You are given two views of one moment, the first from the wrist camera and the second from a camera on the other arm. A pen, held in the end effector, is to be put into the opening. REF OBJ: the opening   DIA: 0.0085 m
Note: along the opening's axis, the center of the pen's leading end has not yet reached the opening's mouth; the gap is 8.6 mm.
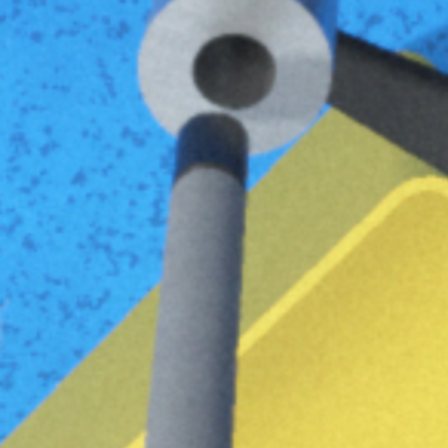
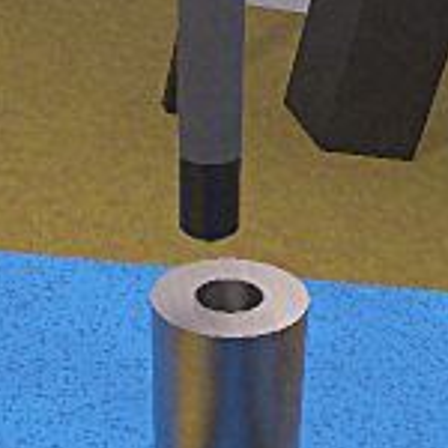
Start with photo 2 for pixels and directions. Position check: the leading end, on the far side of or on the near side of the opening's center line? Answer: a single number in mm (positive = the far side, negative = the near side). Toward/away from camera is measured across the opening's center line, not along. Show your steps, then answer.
Photo 2: leading end at (209, 231), opening at (229, 295)
Photo 1: leading end at (213, 137), opening at (234, 72)
Let g be the gap along the axis, d the offset away from photo 2's camera, and s the offset to the right in photo 2
s ≈ -2.5 mm
In photo 2 it looks 7.5 mm out along the axis: 0.87 g + 0.5 d + 0.01 s = 7.5
In photo 1 it looks -0.9 mm across the axis (right is positive): -0.95 d + 0.32 s = -0.9
Solving: g = 8.6 mm, d = 0.1 mm
Answer: 0.1

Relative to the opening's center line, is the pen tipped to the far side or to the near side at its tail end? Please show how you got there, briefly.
If it were straight, the pen would be seen about 64° from end-on
It's seen about 60° from end-on
Its tail end leans 64 - 60 = 4° to the near side, so its leading end points to the far side
Answer: near side

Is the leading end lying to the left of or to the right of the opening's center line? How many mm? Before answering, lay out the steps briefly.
Leading end at (209, 231), opening at (229, 295)
Gap along the axis ≈ 8.6 mm
Pushed straight in, it lands at (208, 294)
Its miss has a component of 20.8 px left
Scale that way ≈ 8.19 px/mm
Offset = 20.8 / 8.19 = 2.5 mm
Answer: 2.5 mm left
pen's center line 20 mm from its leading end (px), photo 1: (203, 262)
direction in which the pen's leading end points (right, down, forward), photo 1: [0.12, -0.73, 0.67]
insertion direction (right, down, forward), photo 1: [0.17, -0.71, 0.69]
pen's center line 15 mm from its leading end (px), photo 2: (210, 115)
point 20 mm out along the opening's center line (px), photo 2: (232, 142)
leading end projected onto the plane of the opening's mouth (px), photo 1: (221, 91)
